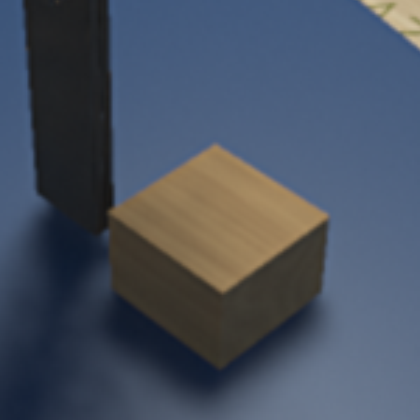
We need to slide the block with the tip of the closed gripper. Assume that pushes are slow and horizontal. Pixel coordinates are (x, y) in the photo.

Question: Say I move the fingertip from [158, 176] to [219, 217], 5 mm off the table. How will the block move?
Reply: It slides, and turns clockwise by about 25° (seen from above).
